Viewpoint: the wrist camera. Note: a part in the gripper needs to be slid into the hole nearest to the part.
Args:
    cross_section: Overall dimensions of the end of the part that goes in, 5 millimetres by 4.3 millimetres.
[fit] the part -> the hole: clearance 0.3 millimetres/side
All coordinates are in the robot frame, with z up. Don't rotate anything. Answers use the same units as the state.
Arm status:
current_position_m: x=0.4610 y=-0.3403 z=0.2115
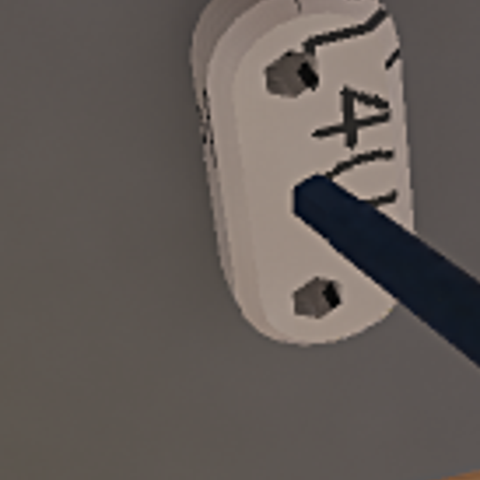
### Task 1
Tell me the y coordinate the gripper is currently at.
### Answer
-0.3403 m
